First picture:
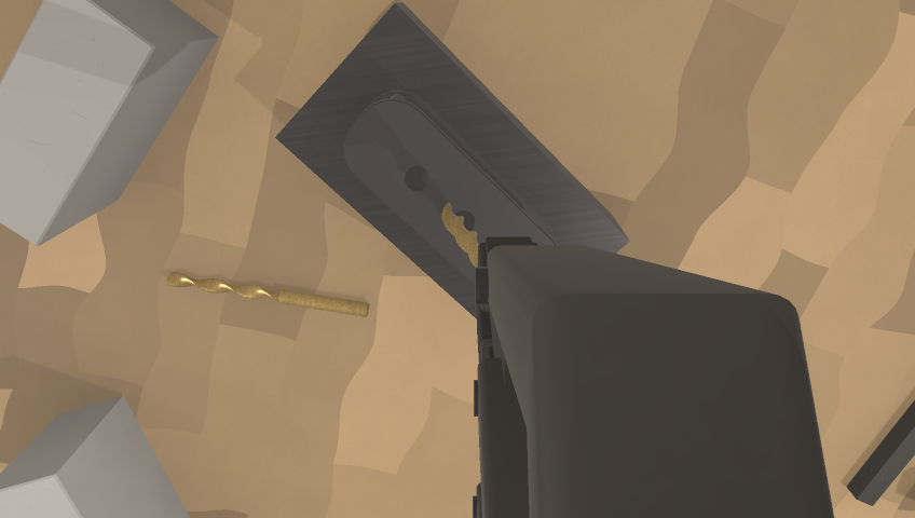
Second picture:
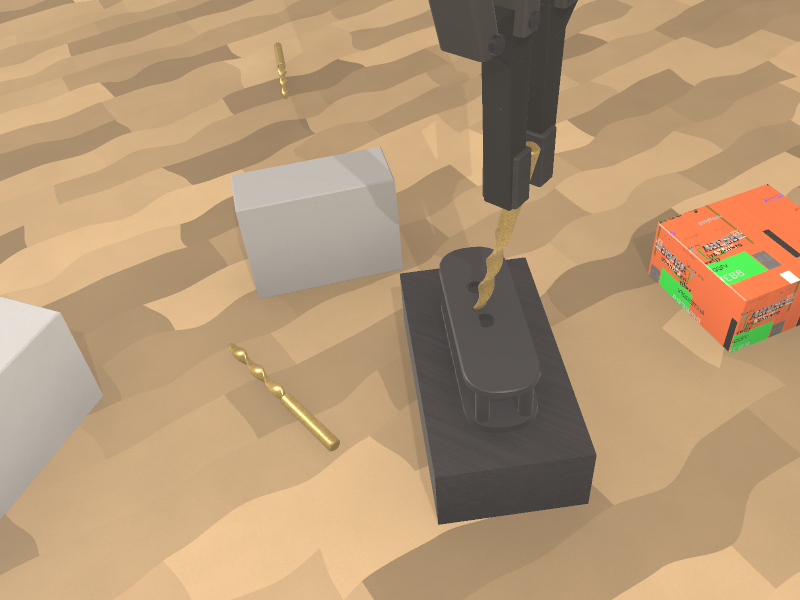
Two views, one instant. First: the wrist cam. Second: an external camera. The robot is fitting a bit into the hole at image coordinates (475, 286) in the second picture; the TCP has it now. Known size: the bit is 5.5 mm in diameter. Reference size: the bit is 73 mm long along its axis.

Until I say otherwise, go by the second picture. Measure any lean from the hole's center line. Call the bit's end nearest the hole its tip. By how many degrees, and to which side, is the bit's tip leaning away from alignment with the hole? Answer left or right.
11 degrees, left
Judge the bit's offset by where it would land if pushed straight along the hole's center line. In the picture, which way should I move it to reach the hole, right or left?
left
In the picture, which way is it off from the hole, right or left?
right
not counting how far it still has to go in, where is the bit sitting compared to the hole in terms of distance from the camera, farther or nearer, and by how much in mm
nearer, 12 mm
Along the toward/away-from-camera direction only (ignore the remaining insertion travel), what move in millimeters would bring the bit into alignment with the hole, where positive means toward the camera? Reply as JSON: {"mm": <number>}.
{"mm": -12}
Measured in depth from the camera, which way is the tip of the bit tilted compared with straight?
Away from the camera
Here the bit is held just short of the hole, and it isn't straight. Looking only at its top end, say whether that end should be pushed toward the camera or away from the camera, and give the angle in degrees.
Away from the camera, 8°
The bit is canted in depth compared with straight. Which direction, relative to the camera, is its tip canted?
Away from the camera
